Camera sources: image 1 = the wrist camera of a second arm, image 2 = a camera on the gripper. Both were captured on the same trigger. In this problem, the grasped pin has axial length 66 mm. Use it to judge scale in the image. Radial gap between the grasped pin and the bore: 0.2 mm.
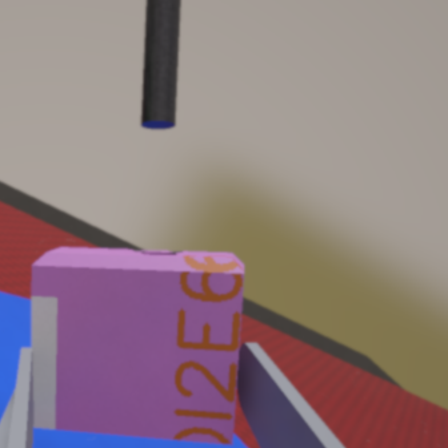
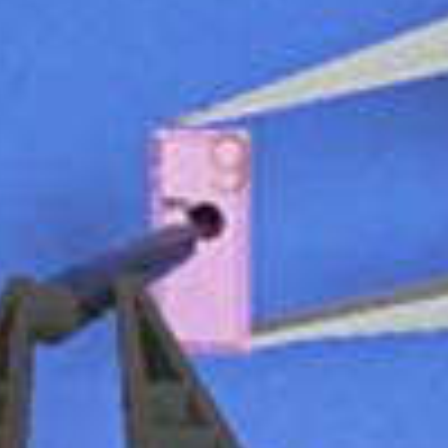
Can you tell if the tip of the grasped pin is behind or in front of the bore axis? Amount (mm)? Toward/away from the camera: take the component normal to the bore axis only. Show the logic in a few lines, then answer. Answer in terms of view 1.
Tip at (158, 125), bore at (158, 253)
Gap along the axis ≈ 24.2 mm
Pushed straight in, it lands at (152, 251)
Its miss has a component of 1.9 px away from the viewer
Scale that way ≈ 0.44 px/mm
Offset = 1.9 / 0.44 = 4.3 mm
Answer: 4.3 mm behind
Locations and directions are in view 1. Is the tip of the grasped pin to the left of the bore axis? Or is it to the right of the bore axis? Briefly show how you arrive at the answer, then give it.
Tip at (158, 125), bore at (158, 253)
Gap along the axis ≈ 24.2 mm
Pushed straight in, it lands at (152, 251)
Its miss has a component of 6.3 px to the left
Scale that way ≈ 5.16 px/mm
Offset = 6.3 / 5.16 = 1.2 mm
Answer: Left
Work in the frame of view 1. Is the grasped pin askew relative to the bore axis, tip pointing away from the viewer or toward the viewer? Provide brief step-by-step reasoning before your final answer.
If it were straight, the grasped pin would be seen about 94° from end-on
It's seen about 104° from end-on
Its back end leans 104 - 94 = 10° away from the viewer, so its tip points toward the viewer
Answer: Toward
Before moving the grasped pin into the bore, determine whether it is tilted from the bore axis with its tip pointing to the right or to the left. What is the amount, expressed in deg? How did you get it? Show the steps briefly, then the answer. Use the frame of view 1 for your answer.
Tip at (158, 125)
20 mm back along its center line: (162, 19)
If it were straight, that would be at (162, 14)
The difference has a component of 0.0 px to the right
At about 5.35 px/mm, that's 0.0 / 5.35 = 0.0 mm
Its back end leans asin(0.0 / 20) = 0° that way
Answer: 0°
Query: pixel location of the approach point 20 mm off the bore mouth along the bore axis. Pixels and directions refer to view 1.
(163, 146)
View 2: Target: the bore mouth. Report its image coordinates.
(205, 221)
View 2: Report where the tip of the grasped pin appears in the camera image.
(177, 243)
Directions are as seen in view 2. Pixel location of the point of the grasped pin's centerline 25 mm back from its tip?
(140, 263)
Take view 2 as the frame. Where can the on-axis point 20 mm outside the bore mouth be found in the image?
(204, 231)
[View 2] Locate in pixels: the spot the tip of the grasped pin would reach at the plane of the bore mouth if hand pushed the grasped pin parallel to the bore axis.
(180, 230)
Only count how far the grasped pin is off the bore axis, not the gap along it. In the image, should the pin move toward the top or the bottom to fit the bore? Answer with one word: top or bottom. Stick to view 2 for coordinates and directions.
top
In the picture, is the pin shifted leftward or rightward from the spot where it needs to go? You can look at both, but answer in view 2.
It's shifted leftward.
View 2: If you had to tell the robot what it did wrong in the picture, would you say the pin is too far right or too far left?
I'd say it's too far left.
